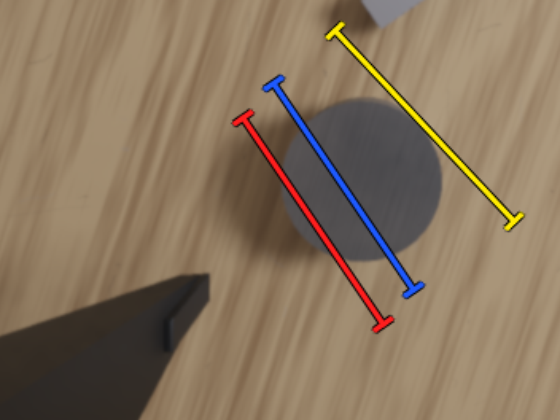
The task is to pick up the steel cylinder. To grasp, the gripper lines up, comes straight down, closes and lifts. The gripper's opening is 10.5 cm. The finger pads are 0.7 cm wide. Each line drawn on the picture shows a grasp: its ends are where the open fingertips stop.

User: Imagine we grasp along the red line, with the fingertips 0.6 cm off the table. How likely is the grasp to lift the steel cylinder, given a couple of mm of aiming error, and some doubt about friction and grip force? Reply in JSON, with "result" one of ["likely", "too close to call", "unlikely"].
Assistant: {"result": "unlikely"}
